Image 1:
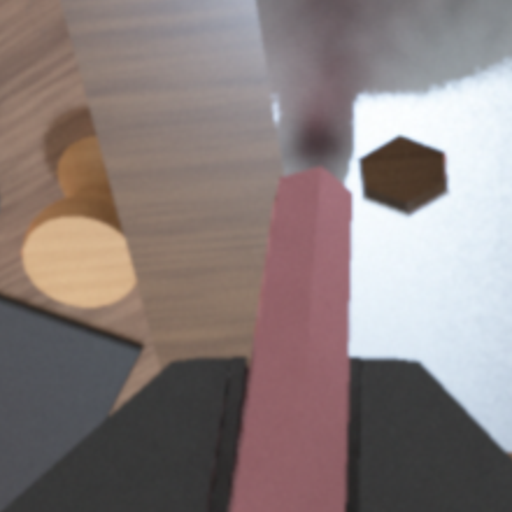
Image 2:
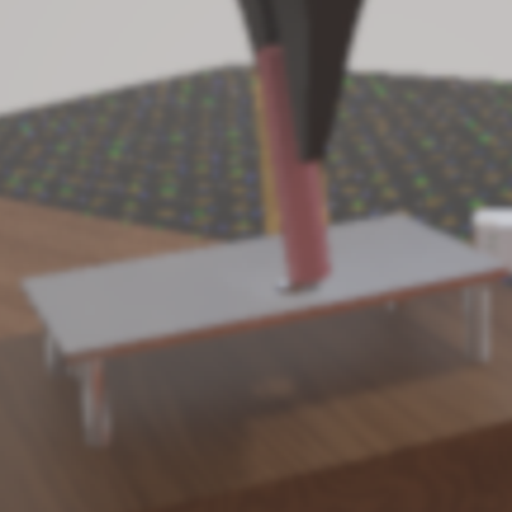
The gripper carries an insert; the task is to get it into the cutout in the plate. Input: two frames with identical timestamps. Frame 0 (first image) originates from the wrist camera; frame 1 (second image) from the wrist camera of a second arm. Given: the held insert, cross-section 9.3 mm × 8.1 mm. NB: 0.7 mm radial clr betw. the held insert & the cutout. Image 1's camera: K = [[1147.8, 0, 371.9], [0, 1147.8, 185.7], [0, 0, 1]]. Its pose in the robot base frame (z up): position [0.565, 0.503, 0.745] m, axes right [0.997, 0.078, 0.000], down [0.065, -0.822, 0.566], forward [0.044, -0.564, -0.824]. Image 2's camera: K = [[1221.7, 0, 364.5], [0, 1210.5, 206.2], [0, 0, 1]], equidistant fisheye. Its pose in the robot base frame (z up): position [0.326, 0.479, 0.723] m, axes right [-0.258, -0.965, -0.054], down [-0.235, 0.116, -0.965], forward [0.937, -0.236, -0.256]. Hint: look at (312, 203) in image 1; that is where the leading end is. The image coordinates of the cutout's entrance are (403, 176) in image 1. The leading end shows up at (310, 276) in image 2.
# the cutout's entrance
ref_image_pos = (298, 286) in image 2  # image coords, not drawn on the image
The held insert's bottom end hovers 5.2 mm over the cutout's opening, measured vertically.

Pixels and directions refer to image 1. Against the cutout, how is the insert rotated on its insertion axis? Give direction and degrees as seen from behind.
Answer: Clockwise 18.4°
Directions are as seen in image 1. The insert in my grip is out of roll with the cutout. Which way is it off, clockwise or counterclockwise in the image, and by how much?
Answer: Clockwise, by 18.4°.
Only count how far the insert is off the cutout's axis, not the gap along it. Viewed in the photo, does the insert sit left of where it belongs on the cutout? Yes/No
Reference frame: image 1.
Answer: Yes
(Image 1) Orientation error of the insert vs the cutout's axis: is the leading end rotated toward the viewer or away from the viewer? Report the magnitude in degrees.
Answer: 3.8° away
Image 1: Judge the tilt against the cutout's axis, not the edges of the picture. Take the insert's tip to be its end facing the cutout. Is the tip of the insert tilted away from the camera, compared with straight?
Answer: Yes
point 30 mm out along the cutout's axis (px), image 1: (411, 364)
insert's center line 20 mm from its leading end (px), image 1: (302, 316)
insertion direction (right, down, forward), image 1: [0.00, -0.57, 0.82]
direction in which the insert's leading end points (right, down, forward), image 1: [0.00, -0.51, 0.86]
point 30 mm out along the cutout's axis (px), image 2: (289, 153)
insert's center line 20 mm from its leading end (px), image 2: (297, 185)
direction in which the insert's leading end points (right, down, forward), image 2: [0.12, 0.95, 0.28]
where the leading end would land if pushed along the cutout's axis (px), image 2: (311, 299)
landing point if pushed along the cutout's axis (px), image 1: (314, 176)
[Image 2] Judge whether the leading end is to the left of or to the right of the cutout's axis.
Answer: right
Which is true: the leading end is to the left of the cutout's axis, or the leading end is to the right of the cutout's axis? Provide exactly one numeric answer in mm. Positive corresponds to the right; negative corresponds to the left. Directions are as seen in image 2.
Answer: 2.5
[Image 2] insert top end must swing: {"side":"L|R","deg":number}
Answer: {"side":"R","deg":3.7}
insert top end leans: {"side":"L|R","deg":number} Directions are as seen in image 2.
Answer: {"side":"L","deg":3.7}
